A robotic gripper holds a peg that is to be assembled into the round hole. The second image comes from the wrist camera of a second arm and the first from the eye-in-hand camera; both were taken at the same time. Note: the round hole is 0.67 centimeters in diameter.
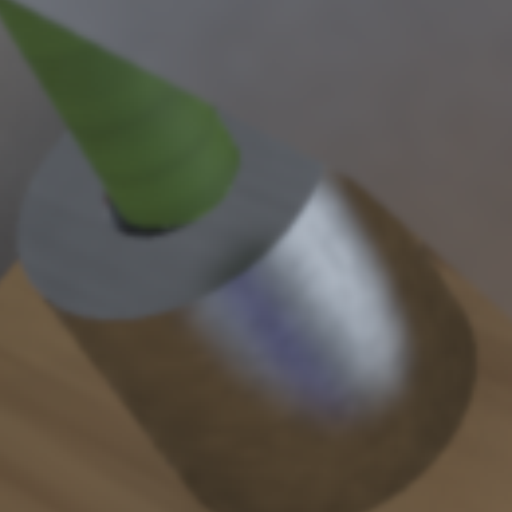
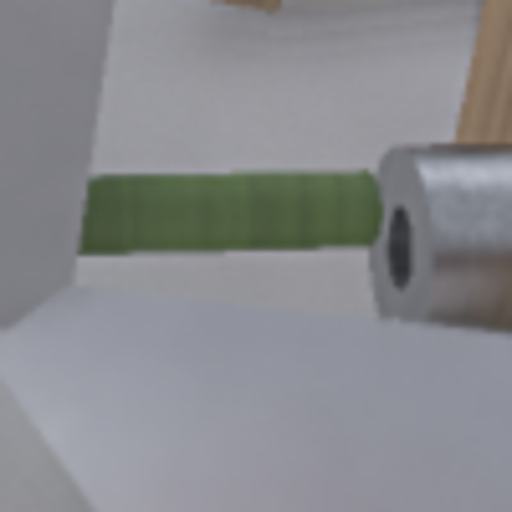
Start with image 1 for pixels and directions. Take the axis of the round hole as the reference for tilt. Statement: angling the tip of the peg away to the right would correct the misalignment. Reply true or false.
true
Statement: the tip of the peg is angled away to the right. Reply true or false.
false
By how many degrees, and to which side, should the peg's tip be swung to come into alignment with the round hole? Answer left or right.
4 degrees, right
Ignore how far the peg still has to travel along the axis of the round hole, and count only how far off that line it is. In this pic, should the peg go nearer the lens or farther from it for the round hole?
Farther
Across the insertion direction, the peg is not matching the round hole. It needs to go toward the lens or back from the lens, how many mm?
Back from the lens, 5.7 mm.
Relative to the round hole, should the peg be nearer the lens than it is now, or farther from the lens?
Farther
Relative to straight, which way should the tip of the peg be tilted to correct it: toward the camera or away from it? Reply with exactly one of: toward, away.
away
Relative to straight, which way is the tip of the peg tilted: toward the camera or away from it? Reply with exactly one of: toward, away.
toward
